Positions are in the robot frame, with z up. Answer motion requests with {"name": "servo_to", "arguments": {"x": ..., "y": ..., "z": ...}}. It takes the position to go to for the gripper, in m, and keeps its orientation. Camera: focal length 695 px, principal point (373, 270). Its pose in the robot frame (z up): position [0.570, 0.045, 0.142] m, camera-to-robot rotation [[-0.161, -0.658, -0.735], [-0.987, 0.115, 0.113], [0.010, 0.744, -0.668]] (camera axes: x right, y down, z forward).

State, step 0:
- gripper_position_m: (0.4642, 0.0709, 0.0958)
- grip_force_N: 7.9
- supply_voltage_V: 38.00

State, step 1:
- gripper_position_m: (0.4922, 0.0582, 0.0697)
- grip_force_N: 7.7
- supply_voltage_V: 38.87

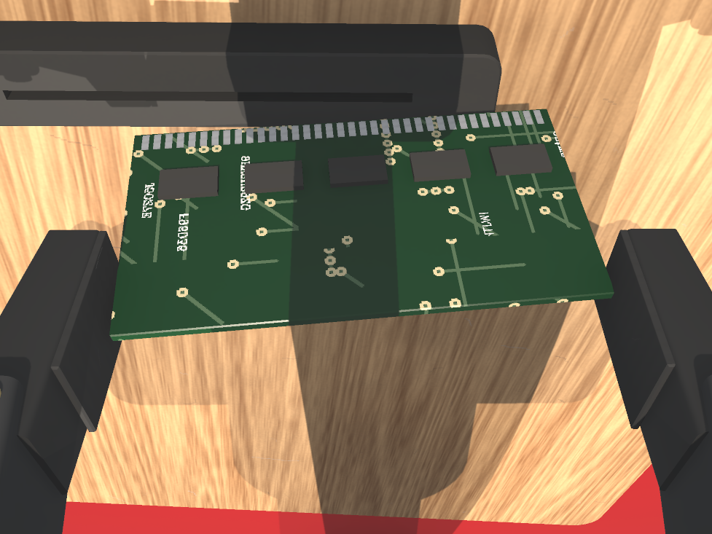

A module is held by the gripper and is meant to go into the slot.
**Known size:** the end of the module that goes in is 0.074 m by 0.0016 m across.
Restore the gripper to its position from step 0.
{"name": "servo_to", "arguments": {"x": 0.4642, "y": 0.0709, "z": 0.0958}}
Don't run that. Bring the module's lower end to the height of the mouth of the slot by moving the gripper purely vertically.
{"name": "servo_to", "arguments": {"x": 0.4922, "y": 0.0582, "z": 0.0640}}
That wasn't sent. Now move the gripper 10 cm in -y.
{"name": "servo_to", "arguments": {"x": 0.4922, "y": -0.0418, "z": 0.0697}}
